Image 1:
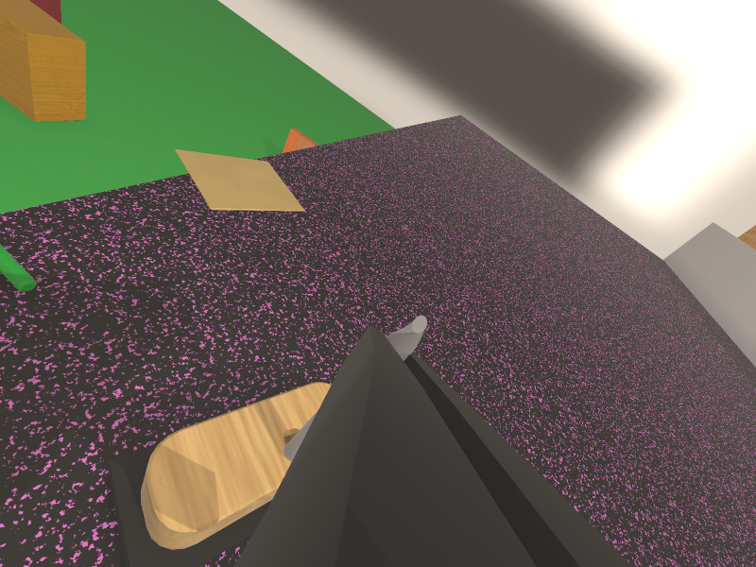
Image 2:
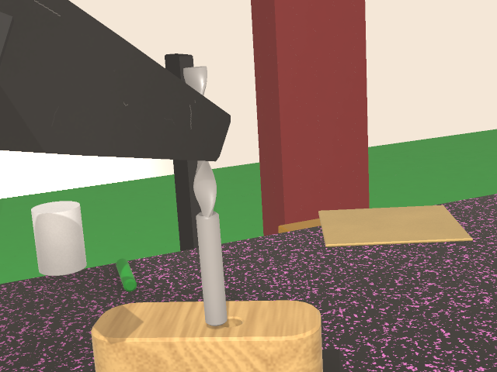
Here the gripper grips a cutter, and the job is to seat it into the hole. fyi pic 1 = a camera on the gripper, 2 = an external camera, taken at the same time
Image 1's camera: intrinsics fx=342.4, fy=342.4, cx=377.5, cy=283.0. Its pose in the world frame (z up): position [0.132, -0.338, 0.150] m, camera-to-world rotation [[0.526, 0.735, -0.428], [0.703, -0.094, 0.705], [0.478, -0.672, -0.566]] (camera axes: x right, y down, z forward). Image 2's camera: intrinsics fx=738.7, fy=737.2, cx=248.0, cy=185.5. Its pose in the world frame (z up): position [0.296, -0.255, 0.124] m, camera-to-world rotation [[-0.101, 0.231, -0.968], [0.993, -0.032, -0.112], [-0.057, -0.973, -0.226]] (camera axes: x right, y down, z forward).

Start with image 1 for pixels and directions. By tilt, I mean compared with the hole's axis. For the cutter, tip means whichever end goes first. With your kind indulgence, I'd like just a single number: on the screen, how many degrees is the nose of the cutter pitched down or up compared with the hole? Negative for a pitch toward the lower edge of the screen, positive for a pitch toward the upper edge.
+2°
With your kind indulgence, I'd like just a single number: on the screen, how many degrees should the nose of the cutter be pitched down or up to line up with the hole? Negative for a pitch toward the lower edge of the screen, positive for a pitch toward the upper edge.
-2°
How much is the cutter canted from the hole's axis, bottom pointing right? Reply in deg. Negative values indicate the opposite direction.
-1
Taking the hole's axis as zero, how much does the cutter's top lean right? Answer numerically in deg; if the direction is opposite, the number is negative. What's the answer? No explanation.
1
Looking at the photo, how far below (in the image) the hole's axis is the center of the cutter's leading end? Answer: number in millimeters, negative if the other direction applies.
5.2
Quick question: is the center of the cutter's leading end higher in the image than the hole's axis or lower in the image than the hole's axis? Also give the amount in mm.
5.2 mm lower
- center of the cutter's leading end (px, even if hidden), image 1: (292, 451)
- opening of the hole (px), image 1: (294, 437)
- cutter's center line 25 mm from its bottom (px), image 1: (325, 418)
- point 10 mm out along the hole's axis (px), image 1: (306, 423)
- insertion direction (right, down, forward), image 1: [-0.48, 0.67, 0.57]
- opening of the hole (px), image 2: (230, 321)
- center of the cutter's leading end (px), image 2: (216, 322)
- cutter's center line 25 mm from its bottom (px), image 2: (209, 235)
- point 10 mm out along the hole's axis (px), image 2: (228, 287)
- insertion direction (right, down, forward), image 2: [0.06, 0.97, 0.23]
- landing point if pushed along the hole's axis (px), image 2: (216, 327)
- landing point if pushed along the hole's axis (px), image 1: (291, 453)
